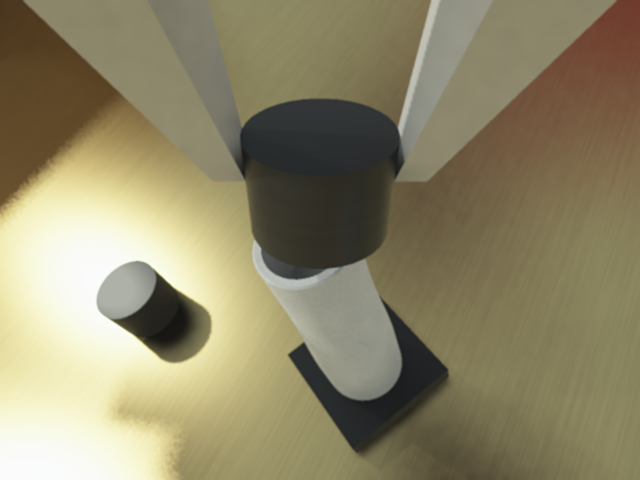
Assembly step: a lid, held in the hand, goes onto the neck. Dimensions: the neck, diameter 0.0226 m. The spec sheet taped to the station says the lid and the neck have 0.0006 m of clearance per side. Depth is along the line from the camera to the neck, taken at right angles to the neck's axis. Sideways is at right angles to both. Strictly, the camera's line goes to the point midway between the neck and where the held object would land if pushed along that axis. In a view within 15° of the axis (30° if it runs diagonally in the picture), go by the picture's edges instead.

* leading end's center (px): (319, 222)
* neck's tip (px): (302, 240)
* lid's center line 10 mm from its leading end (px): (319, 179)
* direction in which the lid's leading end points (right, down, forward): [0.00, 0.75, 0.66]
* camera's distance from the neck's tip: 9.7 cm
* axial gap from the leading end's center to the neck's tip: 6.7 mm
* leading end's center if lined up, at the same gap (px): (293, 222)
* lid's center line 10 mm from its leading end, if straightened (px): (306, 189)
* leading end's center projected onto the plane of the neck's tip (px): (327, 240)
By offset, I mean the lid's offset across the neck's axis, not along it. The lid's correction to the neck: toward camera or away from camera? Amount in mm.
Away from camera, 2.8 mm.
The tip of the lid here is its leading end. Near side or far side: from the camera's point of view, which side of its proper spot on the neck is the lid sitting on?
Near side
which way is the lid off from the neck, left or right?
right
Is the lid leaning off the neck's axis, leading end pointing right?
no
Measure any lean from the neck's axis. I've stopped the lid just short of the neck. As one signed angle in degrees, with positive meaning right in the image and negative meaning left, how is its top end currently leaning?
18.1°
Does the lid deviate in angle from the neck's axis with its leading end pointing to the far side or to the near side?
near side
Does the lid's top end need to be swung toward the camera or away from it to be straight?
The top end needs to be swung toward the camera.
